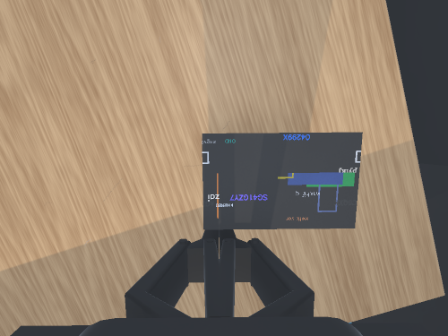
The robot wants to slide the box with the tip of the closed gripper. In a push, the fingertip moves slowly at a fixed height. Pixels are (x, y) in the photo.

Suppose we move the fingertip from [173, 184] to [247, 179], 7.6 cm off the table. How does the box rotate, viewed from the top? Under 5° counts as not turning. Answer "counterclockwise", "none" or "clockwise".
none
